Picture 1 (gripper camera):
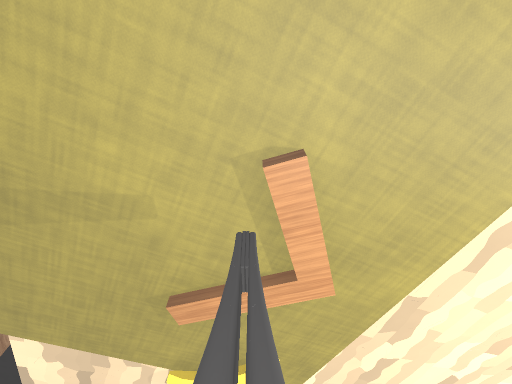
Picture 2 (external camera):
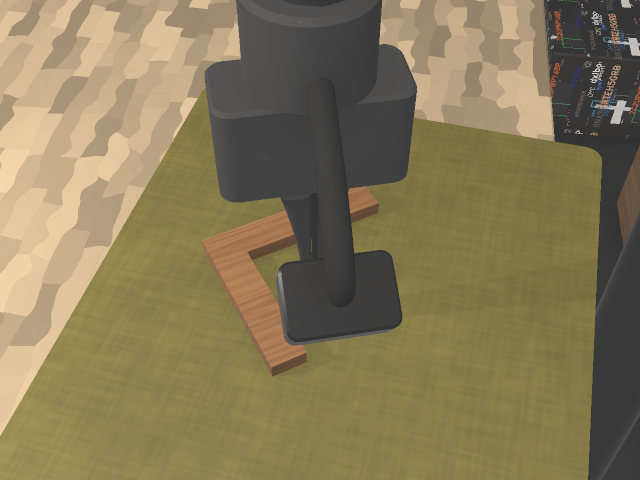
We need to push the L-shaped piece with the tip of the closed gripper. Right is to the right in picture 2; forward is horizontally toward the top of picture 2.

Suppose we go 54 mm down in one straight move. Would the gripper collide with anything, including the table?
Yes
